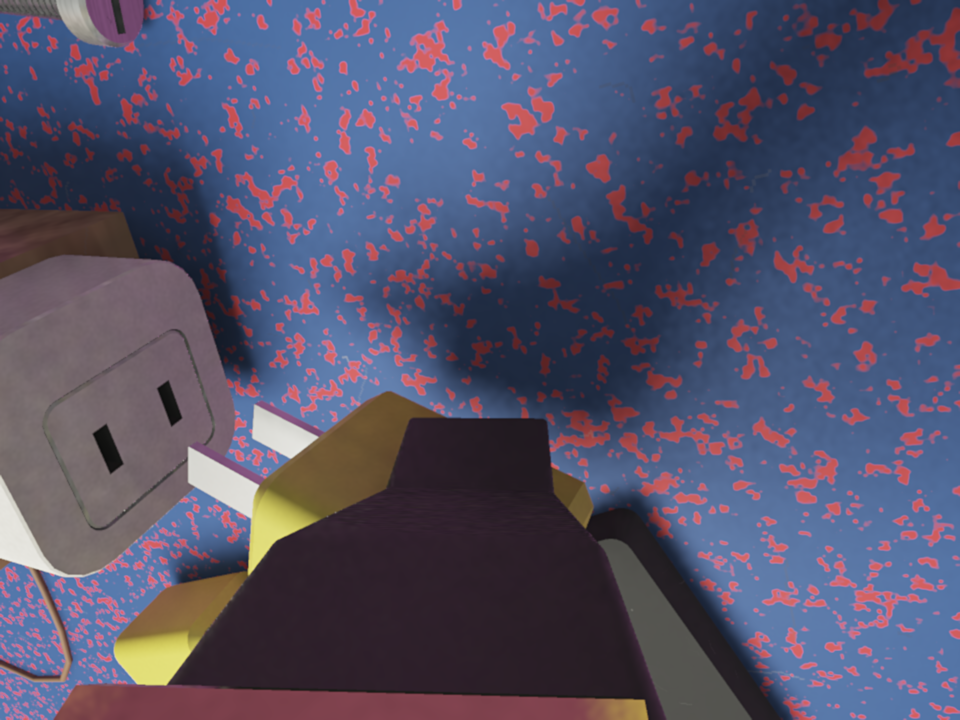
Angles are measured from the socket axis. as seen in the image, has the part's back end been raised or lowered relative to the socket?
it's been lowered.
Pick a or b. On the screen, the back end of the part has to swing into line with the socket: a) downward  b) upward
b
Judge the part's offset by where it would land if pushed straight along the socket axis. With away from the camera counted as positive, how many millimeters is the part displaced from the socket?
-2.1 mm
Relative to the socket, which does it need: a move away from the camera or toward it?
away
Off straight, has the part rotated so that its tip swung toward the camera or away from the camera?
Toward the camera
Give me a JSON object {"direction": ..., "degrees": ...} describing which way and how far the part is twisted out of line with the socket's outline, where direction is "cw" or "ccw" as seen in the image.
{"direction": "cw", "degrees": 5}
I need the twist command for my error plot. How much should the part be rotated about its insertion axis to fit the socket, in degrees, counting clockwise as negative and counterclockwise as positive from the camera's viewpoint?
5°
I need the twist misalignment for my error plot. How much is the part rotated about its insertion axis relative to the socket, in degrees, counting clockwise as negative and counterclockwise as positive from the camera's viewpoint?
-5°
